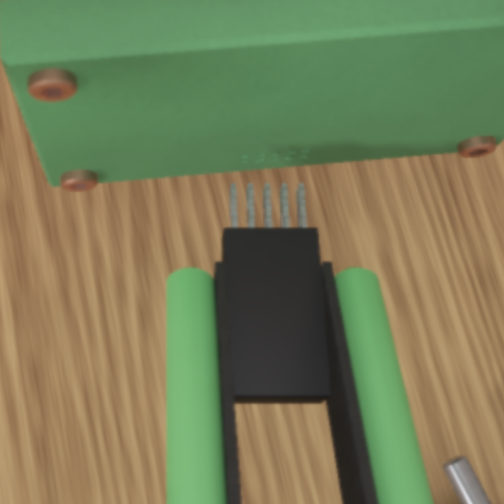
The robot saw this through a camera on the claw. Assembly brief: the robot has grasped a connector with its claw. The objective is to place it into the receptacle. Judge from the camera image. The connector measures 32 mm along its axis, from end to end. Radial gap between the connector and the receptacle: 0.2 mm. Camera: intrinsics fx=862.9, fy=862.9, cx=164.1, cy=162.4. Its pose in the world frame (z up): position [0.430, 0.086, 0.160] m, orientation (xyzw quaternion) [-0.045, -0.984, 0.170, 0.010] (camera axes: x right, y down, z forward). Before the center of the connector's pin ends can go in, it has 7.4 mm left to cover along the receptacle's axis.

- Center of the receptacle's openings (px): (274, 156)
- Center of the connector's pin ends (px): (266, 187)
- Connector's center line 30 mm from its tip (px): (276, 389)
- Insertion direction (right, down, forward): [-0.09, -0.94, 0.33]
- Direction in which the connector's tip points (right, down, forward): [0.00, -0.92, 0.40]
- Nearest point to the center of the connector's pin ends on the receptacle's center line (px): (281, 199)
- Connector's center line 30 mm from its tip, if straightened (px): (294, 390)
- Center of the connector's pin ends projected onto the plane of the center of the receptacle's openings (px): (259, 141)
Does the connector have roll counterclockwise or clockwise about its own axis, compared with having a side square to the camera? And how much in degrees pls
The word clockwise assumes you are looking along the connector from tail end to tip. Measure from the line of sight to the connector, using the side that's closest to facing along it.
Clockwise, 7 deg
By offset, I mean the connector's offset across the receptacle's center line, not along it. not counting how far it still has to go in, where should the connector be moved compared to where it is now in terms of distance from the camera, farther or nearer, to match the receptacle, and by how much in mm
farther, 7.9 mm
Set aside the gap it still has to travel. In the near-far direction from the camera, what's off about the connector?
It's too near the camera.
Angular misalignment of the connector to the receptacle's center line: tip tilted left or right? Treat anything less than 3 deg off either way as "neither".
Right
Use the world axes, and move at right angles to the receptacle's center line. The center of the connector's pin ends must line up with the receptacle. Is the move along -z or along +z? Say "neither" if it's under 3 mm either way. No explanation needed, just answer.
-z
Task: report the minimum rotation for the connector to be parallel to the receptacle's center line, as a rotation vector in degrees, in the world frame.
[-4, 0, 5]
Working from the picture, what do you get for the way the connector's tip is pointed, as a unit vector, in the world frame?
[-0.09, -0.99, -0.07]
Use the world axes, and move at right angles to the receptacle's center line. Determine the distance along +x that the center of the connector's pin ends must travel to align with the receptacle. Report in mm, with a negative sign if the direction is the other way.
-3.3
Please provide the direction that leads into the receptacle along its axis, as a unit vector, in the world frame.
[0.00, -1.00, 0.00]
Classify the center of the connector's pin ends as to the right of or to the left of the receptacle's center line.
Left
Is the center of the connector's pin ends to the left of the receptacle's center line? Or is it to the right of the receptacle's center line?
Left
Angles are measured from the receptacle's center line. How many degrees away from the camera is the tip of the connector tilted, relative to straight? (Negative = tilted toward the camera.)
5°
